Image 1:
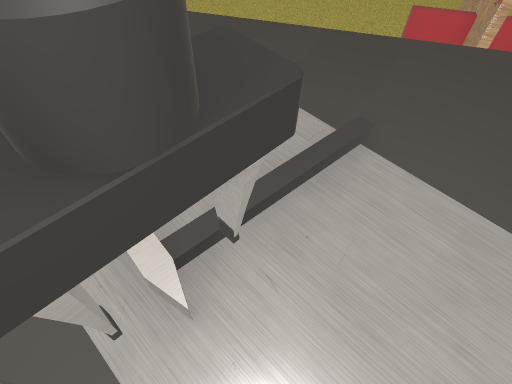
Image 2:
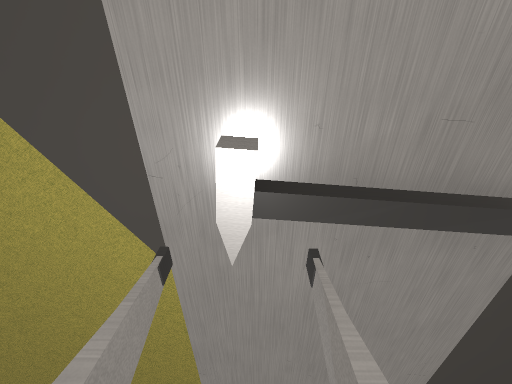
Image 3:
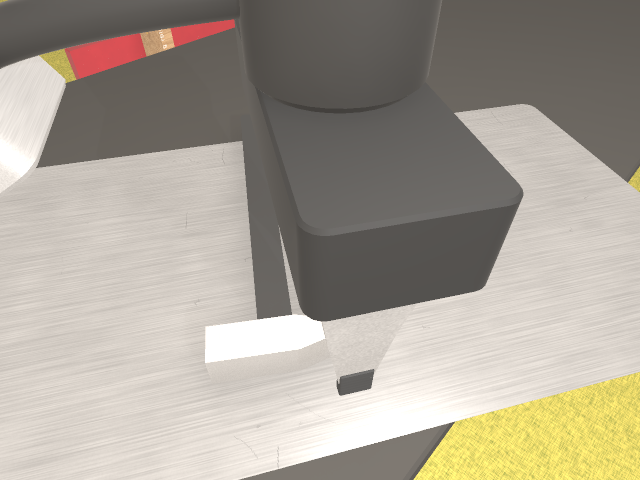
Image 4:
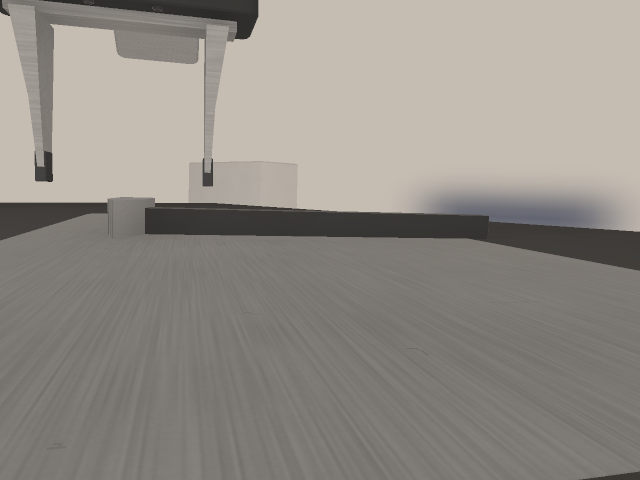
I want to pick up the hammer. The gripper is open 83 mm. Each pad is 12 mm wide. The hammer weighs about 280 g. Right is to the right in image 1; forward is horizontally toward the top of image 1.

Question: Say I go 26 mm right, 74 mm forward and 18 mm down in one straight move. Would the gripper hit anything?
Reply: Yes.
